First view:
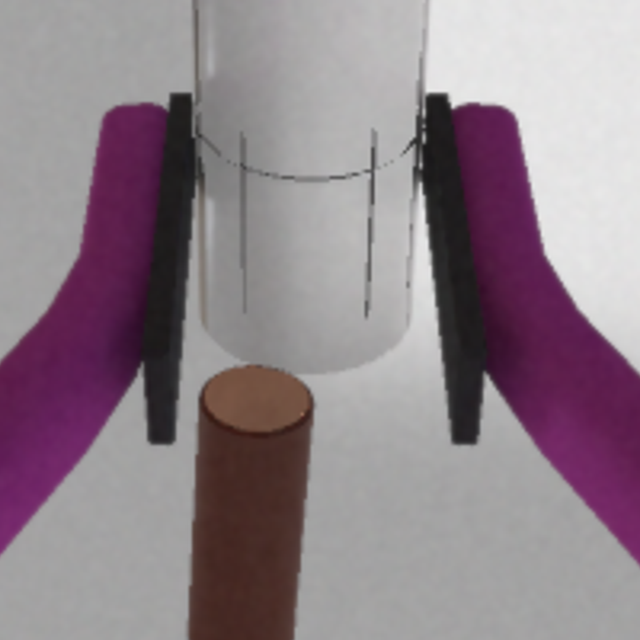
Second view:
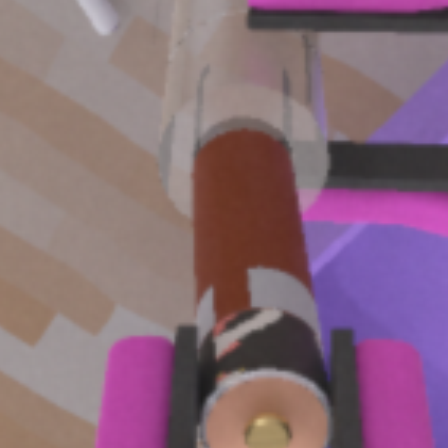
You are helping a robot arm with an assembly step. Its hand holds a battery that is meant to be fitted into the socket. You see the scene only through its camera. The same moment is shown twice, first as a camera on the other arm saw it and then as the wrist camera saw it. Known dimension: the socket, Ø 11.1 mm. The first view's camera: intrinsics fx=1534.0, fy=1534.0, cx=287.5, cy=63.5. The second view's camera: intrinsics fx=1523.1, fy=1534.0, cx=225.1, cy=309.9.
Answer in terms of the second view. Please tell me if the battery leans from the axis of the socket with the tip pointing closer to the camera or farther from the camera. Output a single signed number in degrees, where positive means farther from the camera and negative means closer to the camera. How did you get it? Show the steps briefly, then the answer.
If it were straight, the battery would be seen about 30° from end-on
It's seen about 27° from end-on
Its rear end leans 30 - 27 = 3° closer to the camera, so its tip points farther from the camera
=> 3
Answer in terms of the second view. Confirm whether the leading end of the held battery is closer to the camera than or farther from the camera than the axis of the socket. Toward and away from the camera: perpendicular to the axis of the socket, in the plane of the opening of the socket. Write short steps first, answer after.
The second view: tip at (242, 174), socket at (242, 162)
The first view: tip at (256, 397), socket at (305, 305)
Let g be the gap along the axis, d the offset away from the second view's camera, and s the offset to the right in the second view
s ≈ 0.0 mm
In the second view it looks 1.2 mm out along the axis: 0.49 g + 0.87 d = 1.2
In the first view it looks 8.3 mm out along the axis: 0.8 g - 0.04 d + 0.6 s = 8.3
Solving: g = 10.2 mm, d = -4.3 mm
=> Closer
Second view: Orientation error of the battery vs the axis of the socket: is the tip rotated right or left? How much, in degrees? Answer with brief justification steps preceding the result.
Tip at (242, 174)
30 mm back along its center line: (257, 332)
If it were straight, that would be at (239, 349)
The difference has a component of 18.2 px right
At about 11.69 px/mm, that's 18.2 / 11.69 = 1.6 mm
Its rear end leans asin(1.6 / 30) = 3° that way, so its tip points left
=> Left, 3 degrees
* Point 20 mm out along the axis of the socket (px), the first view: (302, 478)
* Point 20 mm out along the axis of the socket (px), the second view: (241, 262)
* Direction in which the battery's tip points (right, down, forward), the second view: [-0.03, -0.52, 0.85]
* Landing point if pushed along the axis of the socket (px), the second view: (243, 127)
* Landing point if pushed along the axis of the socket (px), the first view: (256, 306)
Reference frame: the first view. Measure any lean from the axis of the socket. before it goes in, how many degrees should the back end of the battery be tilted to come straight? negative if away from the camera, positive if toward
-3°
